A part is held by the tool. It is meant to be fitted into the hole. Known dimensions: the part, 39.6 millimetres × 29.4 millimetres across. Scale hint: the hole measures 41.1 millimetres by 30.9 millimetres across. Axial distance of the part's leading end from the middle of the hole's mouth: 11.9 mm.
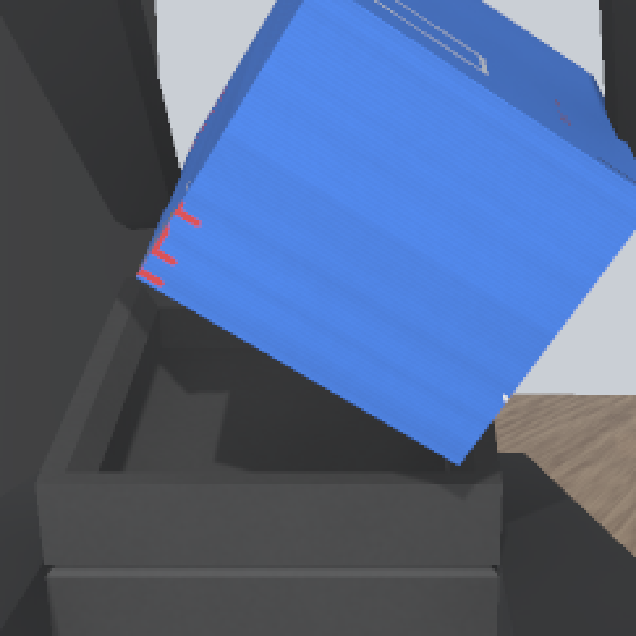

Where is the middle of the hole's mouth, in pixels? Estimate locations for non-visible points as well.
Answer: (286, 365)
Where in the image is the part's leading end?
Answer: (313, 285)
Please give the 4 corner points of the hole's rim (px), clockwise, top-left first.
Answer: (157, 290), (438, 290), (451, 461), (92, 461)
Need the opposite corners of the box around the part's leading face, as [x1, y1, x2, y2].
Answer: [135, 137, 458, 466]
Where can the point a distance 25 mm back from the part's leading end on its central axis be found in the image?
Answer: (471, 46)
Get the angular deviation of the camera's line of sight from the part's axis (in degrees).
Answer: 71°
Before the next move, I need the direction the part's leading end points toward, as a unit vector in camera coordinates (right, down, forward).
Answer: [-0.54, 0.75, 0.38]
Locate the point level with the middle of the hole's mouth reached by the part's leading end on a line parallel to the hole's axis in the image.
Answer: (316, 406)
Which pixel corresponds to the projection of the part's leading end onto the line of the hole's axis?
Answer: (282, 249)
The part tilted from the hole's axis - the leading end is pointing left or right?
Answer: left
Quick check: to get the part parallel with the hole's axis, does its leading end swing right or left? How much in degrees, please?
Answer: right, 33°
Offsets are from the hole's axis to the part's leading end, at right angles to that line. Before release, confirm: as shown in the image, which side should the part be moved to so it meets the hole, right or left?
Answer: Left
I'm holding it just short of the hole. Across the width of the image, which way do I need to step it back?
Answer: To the left.
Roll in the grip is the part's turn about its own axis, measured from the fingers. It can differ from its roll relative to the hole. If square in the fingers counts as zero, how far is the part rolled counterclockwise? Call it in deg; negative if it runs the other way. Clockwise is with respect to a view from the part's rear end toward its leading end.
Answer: 0
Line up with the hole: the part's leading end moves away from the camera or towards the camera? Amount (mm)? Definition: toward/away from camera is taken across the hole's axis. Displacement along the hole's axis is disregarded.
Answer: away, 9.6 mm
